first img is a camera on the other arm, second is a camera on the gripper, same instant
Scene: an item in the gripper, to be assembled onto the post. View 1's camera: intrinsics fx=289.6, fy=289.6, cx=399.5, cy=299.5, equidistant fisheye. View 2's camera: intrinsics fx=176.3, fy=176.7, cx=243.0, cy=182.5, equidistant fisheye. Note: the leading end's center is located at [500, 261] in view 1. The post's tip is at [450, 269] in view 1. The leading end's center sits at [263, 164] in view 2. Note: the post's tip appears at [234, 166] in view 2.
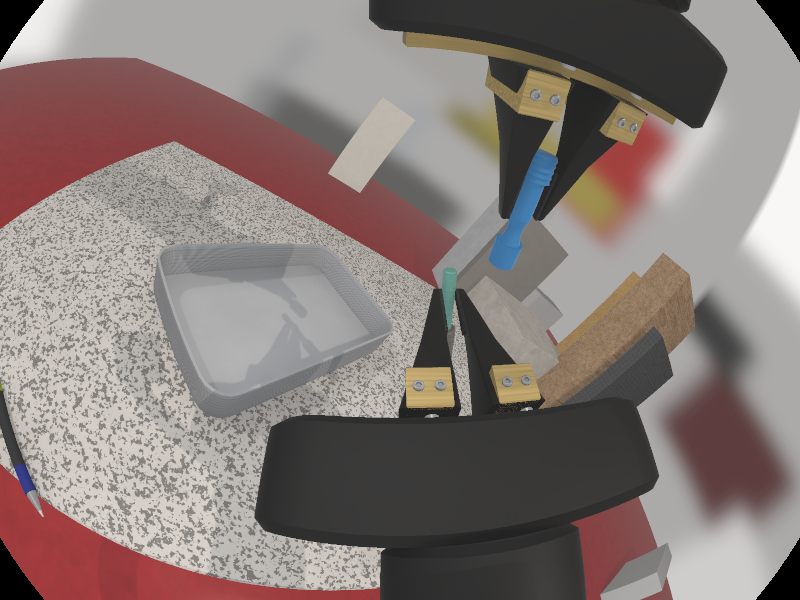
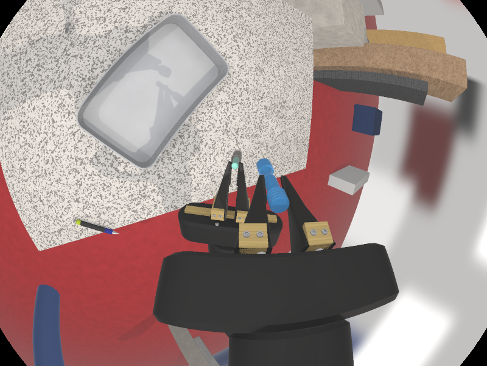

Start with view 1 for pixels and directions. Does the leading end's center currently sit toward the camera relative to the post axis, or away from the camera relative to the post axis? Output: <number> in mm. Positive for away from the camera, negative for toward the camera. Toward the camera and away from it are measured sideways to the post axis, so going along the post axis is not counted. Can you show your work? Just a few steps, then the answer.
View 1: leading end at [500, 261], post at [450, 269]
View 2: leading end at [263, 164], post at [234, 166]
Let g be the gap along the axis, d the offset away from view 1's camera, and s the offset to the right in view 1
s ≈ 28.0 mm
In view 1 it looks 7.5 mm out along the axis: 0.91 g + 0.41 d - 0.04 s = 7.5
In view 2 it looks -8.3 mm out along the axis: 0.23 g - 0.96 d + 0.17 s = -8.3
Solving: g = 3.0 mm, d = 14.3 mm
Answer: 14.3

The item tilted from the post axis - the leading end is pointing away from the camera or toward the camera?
away

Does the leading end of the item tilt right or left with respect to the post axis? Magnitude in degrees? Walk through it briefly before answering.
Leading end at [500, 261]
50 mm back along its center line: [531, 184]
If it were straight, that would be at [511, 175]
The difference has a component of 18.8 px right
At about 1.91 px/mm, that's 18.8 / 1.91 = 9.8 mm
Its tail end leans asin(9.8 / 50) = 11° that way, so its leading end points left
Answer: 11° left

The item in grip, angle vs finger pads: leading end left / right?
left

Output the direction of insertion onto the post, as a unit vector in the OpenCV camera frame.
[0.00, 0.86, 0.51]

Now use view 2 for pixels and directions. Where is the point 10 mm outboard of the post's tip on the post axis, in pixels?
[234, 168]

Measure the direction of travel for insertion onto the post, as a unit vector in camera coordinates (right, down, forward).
[0.00, -0.31, 0.95]

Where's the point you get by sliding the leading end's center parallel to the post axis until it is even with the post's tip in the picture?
[263, 164]

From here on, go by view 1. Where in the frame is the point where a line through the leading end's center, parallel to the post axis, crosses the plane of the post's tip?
[500, 266]

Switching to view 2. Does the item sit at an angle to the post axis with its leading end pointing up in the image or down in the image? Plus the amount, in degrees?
16° up

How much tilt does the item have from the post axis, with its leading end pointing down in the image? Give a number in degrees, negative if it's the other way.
-16

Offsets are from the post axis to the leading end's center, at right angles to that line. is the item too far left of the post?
no
